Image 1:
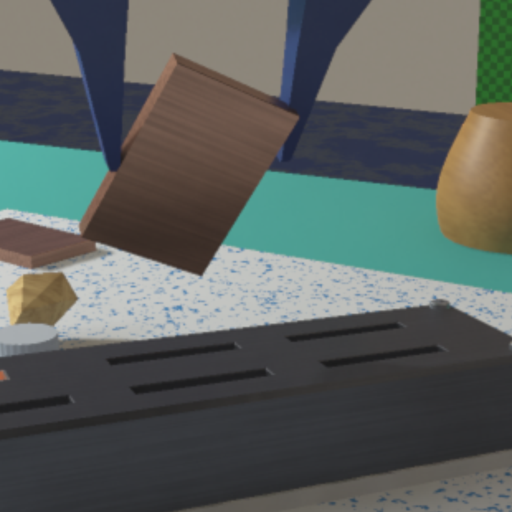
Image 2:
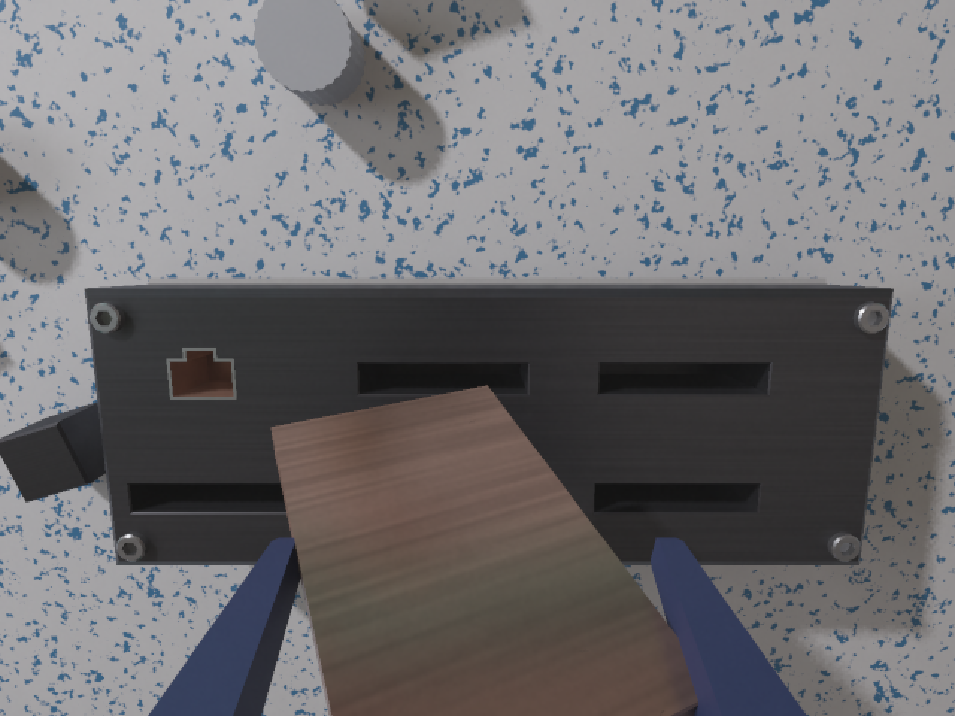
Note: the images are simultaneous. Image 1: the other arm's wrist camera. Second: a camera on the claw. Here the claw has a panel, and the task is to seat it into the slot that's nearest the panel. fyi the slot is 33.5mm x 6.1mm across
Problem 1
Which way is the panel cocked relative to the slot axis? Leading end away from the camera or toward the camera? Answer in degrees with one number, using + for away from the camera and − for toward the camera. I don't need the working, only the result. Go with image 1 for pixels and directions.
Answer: +18.7

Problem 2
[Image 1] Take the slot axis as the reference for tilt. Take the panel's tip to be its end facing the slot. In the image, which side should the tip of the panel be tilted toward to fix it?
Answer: Right

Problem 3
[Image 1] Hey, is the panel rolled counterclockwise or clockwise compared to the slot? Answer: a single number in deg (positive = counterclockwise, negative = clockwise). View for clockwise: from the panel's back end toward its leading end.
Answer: 0.0

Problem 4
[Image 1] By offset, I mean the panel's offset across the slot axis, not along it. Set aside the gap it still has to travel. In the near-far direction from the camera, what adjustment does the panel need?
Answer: Move it farther from the camera.

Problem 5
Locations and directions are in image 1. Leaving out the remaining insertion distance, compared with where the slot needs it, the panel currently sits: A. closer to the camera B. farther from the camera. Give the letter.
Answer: A
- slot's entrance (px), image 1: (174, 353)
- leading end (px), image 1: (141, 252)
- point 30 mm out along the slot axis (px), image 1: (167, 238)
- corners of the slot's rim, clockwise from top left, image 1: (106, 358), (234, 342), (241, 348), (111, 365)
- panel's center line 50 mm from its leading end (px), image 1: (238, 85)
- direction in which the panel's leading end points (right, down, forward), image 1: [-0.55, 0.73, 0.40]
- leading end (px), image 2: (387, 417)
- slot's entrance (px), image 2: (443, 379)
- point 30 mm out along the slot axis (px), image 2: (430, 421)
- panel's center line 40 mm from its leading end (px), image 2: (507, 669)
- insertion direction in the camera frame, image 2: [0.00, -0.17, 0.99]
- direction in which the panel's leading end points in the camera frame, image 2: [-0.41, -0.52, 0.75]
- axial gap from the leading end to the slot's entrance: 27.1 mm
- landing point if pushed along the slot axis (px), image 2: (409, 380)
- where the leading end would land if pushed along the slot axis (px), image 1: (148, 356)
